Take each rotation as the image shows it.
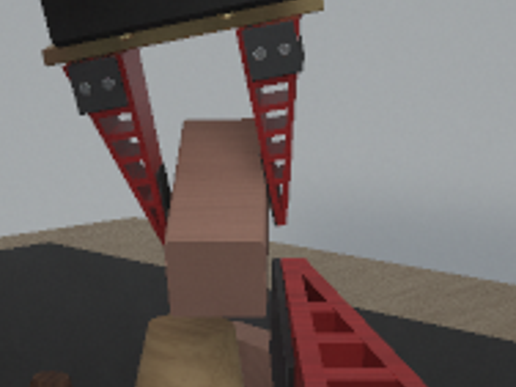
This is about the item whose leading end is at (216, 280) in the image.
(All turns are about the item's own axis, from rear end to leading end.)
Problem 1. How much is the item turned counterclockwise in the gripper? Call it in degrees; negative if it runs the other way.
-10.5

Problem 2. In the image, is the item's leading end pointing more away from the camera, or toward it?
Toward

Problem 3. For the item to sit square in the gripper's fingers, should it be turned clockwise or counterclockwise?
Counterclockwise
